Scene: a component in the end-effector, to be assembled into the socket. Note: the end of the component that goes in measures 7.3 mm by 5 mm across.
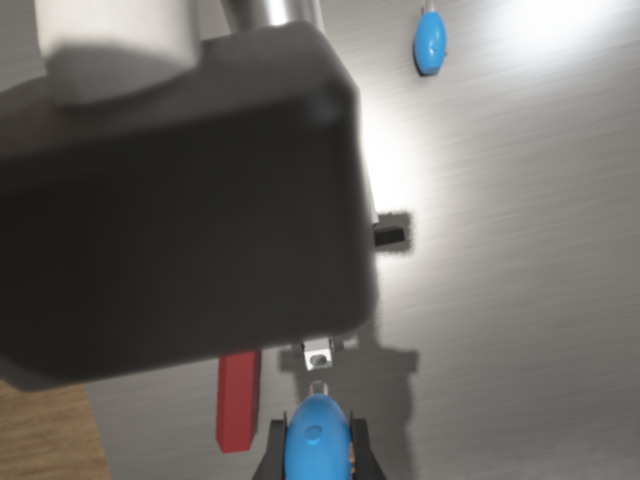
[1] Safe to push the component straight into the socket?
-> Yes. It's lined up and straight, so push it straight in.

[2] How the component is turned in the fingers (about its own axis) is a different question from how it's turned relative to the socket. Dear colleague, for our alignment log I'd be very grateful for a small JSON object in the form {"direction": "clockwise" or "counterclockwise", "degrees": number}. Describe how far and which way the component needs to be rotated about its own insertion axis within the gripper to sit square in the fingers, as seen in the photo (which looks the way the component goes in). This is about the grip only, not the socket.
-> {"direction": "clockwise", "degrees": 9}

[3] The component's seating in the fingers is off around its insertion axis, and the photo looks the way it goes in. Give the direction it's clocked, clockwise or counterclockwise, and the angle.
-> counterclockwise, 9°

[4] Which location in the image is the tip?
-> (318, 385)

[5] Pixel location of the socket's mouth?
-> (318, 360)

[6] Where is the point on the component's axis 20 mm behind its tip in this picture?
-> (318, 423)

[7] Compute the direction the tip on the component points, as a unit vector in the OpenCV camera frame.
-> [0.00, -0.21, 0.98]

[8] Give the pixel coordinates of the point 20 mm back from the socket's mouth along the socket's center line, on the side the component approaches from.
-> (318, 389)

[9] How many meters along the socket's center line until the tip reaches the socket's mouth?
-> 0.0173 m

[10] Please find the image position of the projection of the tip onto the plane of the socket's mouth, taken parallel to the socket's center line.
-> (318, 360)

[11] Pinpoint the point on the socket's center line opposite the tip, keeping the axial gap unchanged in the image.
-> (318, 384)
